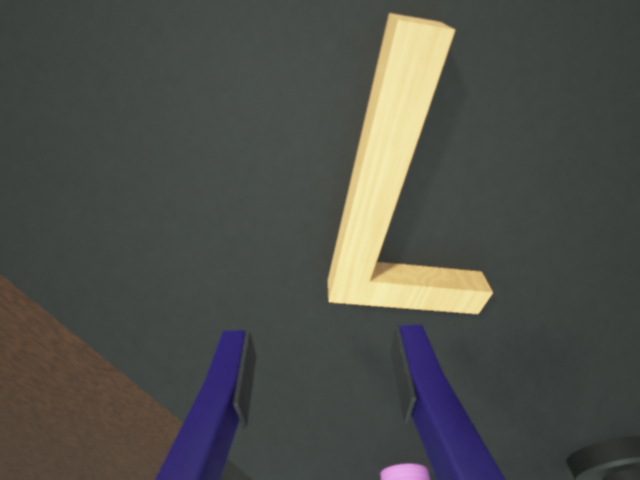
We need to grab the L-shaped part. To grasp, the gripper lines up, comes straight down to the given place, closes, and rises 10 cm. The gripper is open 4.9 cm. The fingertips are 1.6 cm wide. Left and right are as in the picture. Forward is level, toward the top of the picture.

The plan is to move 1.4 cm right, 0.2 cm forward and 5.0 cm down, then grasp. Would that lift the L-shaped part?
Yes
